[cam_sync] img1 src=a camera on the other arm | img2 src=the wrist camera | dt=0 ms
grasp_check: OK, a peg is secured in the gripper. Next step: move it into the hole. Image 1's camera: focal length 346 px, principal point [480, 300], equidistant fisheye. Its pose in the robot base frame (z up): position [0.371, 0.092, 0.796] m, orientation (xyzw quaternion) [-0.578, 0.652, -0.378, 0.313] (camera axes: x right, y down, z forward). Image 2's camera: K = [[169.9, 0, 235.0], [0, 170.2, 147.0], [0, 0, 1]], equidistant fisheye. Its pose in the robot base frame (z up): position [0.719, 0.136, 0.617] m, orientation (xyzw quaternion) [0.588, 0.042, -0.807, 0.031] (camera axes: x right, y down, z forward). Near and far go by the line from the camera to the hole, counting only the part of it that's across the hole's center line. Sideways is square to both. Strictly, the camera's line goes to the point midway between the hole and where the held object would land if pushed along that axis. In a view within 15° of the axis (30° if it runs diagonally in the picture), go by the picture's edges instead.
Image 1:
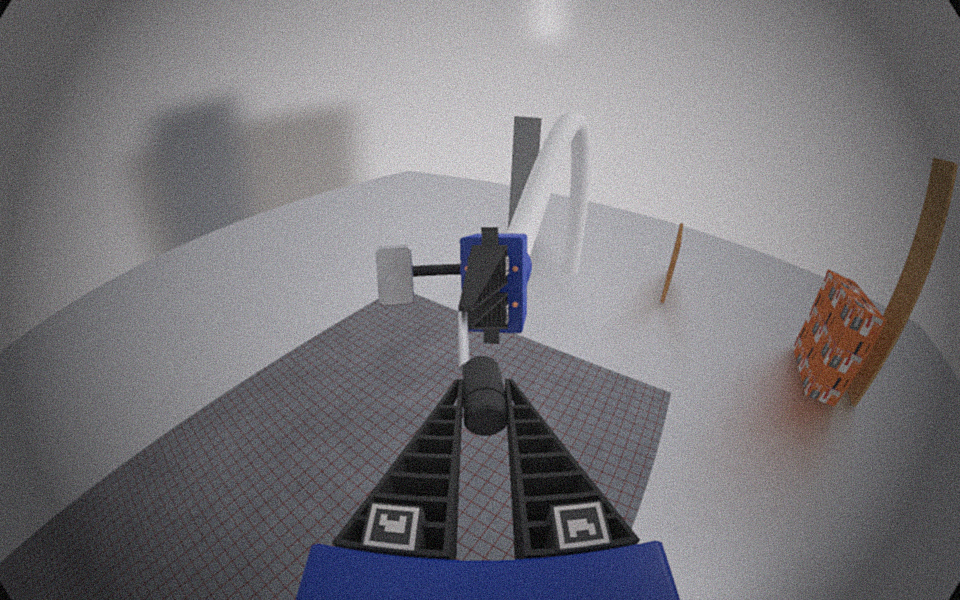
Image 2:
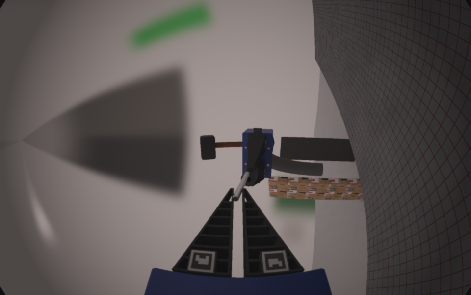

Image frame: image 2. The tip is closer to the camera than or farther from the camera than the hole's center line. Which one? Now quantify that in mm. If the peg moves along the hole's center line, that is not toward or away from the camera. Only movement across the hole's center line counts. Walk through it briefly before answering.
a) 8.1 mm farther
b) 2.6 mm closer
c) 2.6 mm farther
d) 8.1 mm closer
Image 2: tip at [247, 173], hole at [248, 179]
Image 1: tip at [464, 368], hole at [481, 371]
Let g be the gap along the axis, d the offset away from image 2's camera, and s the offset to the right in image 2
s ≈ -4.3 mm
In image 2 it looks -6.8 mm out along the axis: 0.39 g + 0.92 d + 0.02 s = -6.8
In image 1 it looks 2.6 mm out along the axis: 0.62 g + 0.22 d - 0.76 s = 2.6
Solving: g = 1.8 mm, d = -8.1 mm
So: d

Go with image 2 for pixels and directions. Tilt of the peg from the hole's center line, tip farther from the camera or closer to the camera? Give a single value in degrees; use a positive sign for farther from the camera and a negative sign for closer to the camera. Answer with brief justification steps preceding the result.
If it were straight, the peg would be seen about 21° from end-on
It's seen about 21° from end-on
Its back end leans 21 - 21 = 0°
So: 0
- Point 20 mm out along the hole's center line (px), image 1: [479, 350]
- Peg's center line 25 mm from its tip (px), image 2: [244, 180]
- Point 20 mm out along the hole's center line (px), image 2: [245, 185]
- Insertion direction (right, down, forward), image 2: [0.22, -0.18, 0.96]
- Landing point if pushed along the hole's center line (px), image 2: [247, 173]
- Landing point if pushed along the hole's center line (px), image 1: [464, 370]
